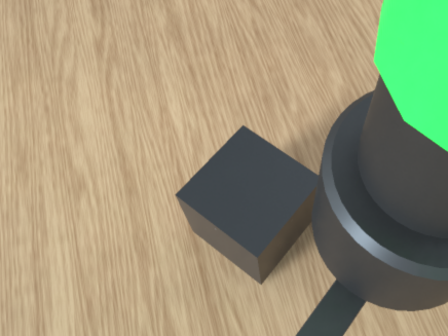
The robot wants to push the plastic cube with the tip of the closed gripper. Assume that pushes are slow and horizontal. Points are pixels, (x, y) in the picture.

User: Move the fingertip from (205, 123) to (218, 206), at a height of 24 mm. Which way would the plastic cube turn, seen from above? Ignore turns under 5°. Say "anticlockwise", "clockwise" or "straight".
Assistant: anticlockwise
